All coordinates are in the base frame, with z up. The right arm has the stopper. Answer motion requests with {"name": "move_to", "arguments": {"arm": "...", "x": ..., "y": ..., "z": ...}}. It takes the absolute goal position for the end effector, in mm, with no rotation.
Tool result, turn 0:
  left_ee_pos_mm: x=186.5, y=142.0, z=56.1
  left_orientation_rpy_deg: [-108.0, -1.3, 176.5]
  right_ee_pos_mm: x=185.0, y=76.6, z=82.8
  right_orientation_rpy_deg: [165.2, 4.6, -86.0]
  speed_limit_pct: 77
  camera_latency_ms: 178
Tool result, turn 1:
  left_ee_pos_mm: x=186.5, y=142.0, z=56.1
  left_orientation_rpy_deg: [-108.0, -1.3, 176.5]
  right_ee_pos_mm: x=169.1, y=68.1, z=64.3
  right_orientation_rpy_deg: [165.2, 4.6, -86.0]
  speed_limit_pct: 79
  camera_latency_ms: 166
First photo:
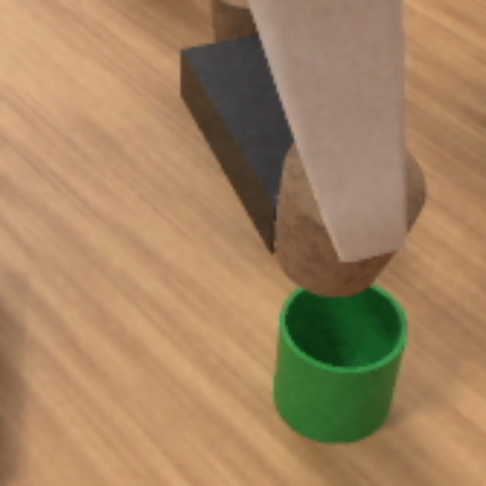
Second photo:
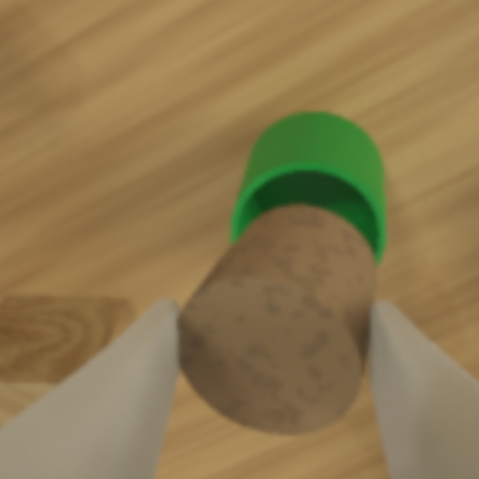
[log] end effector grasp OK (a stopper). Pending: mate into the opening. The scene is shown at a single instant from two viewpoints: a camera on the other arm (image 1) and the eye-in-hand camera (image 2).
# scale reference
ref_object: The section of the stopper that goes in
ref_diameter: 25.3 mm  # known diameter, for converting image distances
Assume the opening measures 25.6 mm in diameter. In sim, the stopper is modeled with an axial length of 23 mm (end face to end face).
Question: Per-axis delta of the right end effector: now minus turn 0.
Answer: x=-15.9, y=-8.5, z=-18.5

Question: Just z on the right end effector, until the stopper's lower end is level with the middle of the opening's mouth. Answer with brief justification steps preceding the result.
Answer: Now at x=169.1, y=68.1, z=64.3
Move by x=0.0, y=0.0, z=-21.5
x: 169.1 + 0.0 = 169.1
y: 68.1 + 0.0 = 68.1
z: 64.3 - 21.5 = 42.8
Answer: {"name": "move_to", "arguments": {"arm": "right", "x": 169.1, "y": 68.1, "z": 42.8}}
